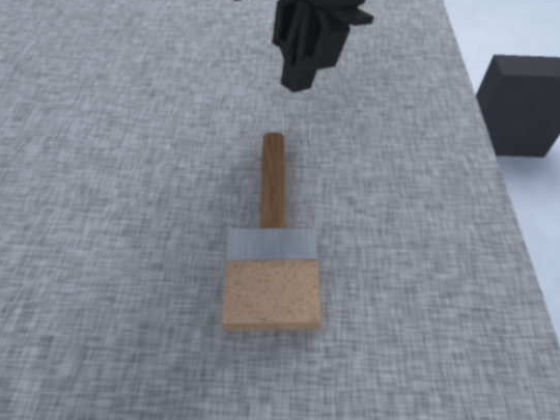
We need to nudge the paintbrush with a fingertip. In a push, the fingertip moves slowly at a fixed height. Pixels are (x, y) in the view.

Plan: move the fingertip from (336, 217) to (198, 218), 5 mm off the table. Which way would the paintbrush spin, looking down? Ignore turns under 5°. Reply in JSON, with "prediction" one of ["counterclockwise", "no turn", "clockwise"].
{"prediction": "counterclockwise"}

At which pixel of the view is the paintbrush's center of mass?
(272, 240)

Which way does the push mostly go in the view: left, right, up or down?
left
